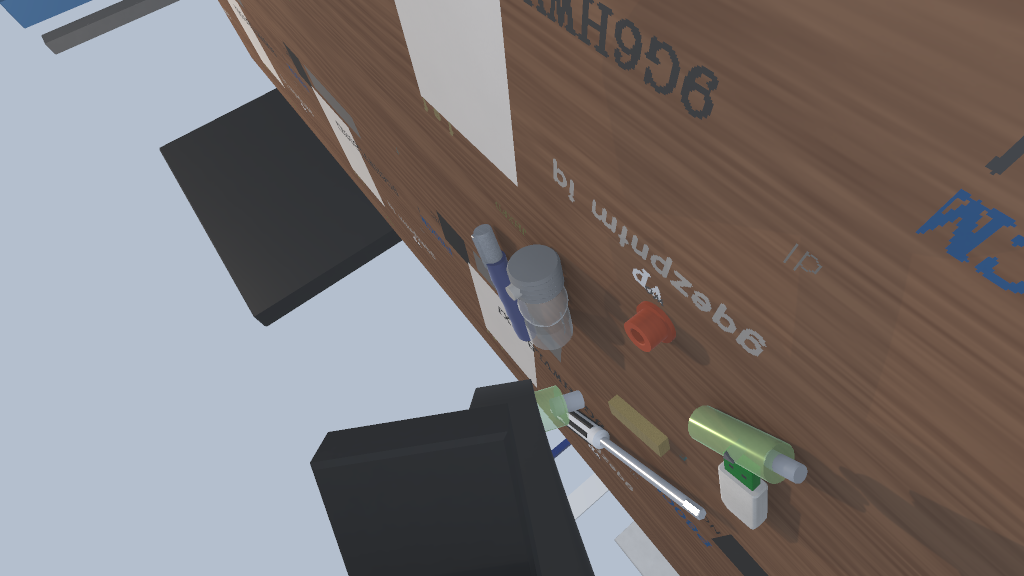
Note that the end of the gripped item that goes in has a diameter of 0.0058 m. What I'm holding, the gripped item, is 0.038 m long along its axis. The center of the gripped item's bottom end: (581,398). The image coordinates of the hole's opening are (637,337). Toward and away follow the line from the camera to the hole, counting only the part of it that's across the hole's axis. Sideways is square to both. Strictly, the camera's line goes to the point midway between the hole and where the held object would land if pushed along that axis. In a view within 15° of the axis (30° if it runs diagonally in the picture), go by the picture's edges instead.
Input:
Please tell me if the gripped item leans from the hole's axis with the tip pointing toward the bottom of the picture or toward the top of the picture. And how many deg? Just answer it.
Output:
down, 20°
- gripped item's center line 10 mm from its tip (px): (552,407)
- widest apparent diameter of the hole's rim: 19 px
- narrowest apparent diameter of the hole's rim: 7 px
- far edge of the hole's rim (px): (634,339)
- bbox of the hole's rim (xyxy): [630, 329, 644, 344]
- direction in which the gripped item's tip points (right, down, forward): [0.95, -0.24, 0.22]
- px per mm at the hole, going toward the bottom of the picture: 3.0
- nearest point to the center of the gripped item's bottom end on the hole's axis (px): (572,389)
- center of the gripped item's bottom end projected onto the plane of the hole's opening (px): (646,345)
